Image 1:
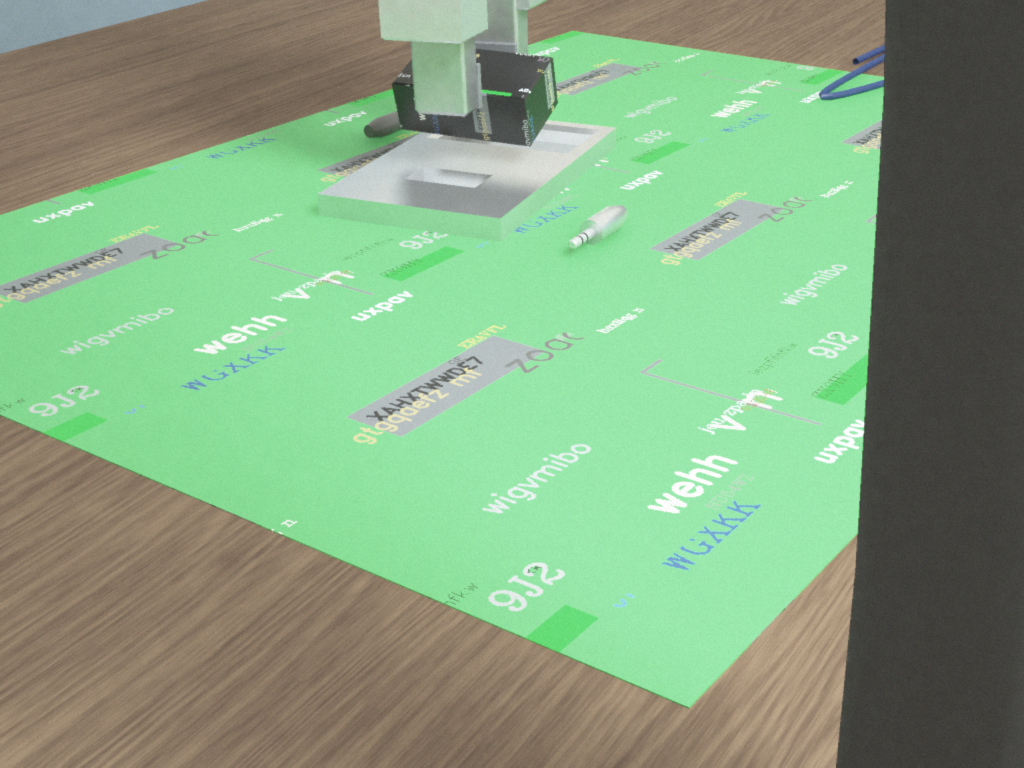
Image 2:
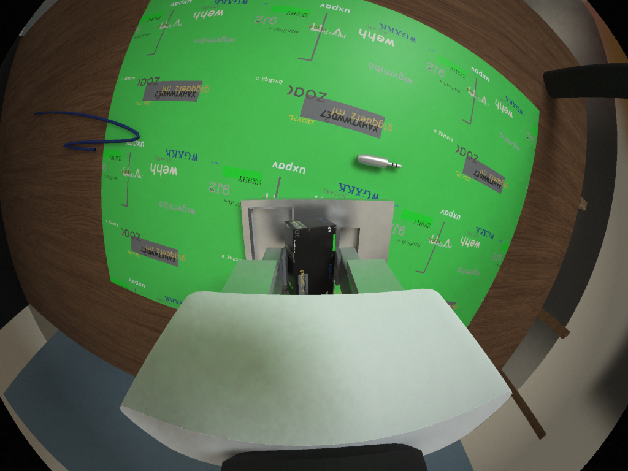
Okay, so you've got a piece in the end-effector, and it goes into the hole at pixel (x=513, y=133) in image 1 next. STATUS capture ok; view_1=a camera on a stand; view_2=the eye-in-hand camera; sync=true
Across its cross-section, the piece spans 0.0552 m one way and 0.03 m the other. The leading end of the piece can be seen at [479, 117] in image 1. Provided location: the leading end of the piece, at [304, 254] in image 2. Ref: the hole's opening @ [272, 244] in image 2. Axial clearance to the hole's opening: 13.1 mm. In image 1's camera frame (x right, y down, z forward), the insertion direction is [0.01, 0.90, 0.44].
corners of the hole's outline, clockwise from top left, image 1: [432, 136], [465, 116], [592, 130], [564, 151]
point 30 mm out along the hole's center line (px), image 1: [512, 60]
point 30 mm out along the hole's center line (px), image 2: [266, 260]
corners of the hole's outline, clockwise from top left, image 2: [250, 209], [291, 209], [293, 275], [256, 274]
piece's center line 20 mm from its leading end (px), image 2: [314, 265]
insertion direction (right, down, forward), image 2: [-0.04, -0.31, 0.95]
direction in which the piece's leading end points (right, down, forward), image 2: [-0.37, -0.28, 0.89]
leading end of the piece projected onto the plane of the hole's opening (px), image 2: [304, 248]
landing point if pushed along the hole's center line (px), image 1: [480, 149]
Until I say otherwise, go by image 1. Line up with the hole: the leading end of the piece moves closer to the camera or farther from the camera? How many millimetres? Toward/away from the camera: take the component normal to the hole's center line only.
farther, 22.8 mm
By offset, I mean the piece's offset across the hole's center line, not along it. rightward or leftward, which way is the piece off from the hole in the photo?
leftward
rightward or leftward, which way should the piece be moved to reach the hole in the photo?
rightward
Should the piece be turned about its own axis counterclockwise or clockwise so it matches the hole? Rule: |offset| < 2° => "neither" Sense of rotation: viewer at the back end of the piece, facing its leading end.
neither
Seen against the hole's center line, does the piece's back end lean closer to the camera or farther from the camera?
closer
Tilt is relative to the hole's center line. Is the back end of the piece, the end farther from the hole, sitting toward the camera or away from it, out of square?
Toward the camera
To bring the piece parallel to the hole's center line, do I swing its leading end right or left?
left
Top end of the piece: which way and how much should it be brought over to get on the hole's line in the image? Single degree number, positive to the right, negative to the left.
6°
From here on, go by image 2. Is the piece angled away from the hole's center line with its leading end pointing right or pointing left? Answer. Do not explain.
left
